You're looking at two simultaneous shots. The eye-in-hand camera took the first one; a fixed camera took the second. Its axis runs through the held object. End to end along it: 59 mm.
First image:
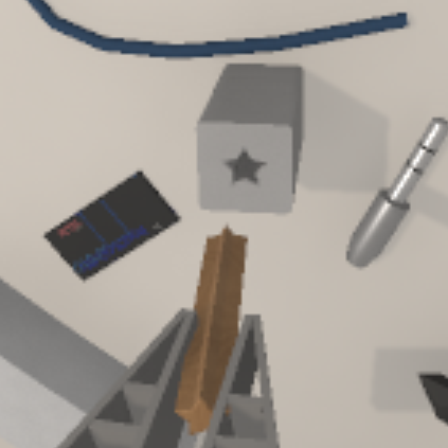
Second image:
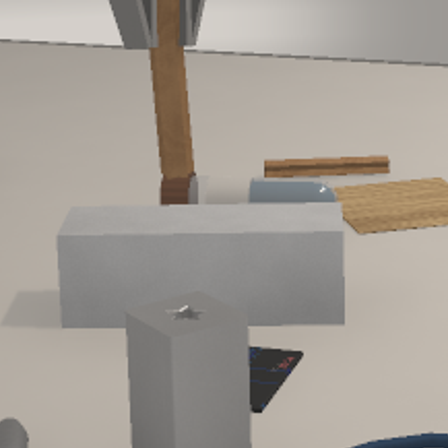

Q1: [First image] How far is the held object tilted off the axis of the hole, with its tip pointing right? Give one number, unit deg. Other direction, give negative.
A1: -3

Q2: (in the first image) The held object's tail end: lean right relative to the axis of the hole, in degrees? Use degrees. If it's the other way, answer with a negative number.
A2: 3

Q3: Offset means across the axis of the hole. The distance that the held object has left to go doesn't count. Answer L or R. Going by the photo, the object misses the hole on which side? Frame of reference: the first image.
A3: R

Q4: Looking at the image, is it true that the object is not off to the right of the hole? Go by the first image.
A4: No

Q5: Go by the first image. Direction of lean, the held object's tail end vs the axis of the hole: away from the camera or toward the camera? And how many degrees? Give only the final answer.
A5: toward, 1°

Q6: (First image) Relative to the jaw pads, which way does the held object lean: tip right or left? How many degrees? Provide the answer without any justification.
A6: left, 9°

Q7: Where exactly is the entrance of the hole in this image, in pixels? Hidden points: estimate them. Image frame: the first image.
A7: (244, 168)

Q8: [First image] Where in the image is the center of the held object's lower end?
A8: (228, 242)

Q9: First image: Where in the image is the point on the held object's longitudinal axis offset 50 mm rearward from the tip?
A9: (207, 385)

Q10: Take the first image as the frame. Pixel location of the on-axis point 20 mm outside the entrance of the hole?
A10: (234, 203)

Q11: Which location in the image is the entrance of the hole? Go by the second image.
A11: (186, 313)

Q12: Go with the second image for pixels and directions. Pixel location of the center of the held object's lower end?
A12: (177, 174)

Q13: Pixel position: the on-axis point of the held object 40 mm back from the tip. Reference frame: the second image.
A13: (163, 24)

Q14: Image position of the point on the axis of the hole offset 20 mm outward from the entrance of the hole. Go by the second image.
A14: (183, 241)

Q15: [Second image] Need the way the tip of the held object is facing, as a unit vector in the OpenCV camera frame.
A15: [0.07, 0.96, 0.26]

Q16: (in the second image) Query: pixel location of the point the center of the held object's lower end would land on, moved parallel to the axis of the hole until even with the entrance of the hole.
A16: (182, 314)

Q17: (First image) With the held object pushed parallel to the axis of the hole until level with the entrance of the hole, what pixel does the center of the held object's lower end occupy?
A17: (248, 169)
